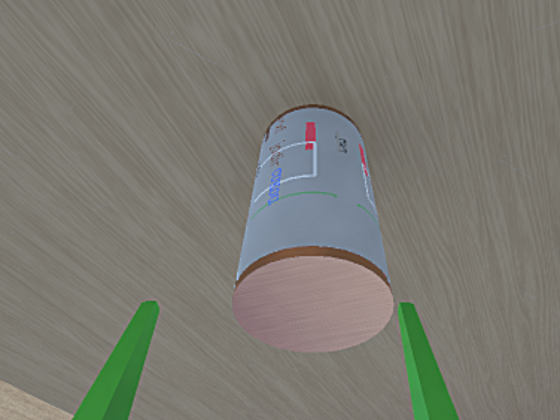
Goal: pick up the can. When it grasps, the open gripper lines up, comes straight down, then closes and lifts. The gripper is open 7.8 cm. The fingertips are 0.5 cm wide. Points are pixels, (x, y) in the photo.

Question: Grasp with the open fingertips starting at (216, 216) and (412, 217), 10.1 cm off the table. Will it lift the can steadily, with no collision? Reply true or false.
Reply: false
